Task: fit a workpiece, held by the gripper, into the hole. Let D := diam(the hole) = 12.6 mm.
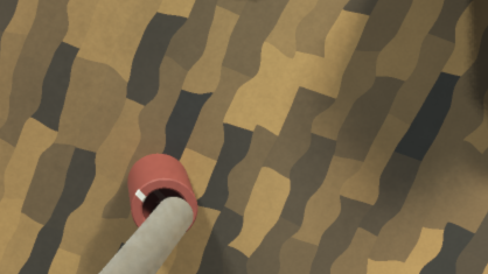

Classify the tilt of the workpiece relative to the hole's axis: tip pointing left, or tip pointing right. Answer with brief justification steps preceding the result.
Tip at x=175, y=214
30 mm back along its center line: x=144, y=253
If it were straight, that would be at x=187, y=259
The difference has a component of 40.6 px left
At about 4.2 px/mm, that's 40.6 / 4.2 = 9.7 mm
Its back end leans asin(9.7 / 30) = 19° that way, so its tip points right
Answer: Right

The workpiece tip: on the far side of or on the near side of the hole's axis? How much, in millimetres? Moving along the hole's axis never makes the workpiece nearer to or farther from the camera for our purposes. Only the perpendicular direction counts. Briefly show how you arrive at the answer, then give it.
Tip at x=175, y=214, hole at x=164, y=209
Gap along the axis ≈ 13.2 mm
Pushed straight in, it lands at x=170, y=197
Its miss has a component of 10.4 px to the near side
Scale that way ≈ 3.26 px/mm
Offset = 10.4 / 3.26 = 3.2 mm
Answer: 3.2 mm to the near side

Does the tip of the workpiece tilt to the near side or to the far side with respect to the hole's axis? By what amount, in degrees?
6° to the far side

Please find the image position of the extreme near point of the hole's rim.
x=159, y=189

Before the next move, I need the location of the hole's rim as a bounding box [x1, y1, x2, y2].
[142, 189, 186, 229]

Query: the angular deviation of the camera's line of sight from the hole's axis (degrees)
21
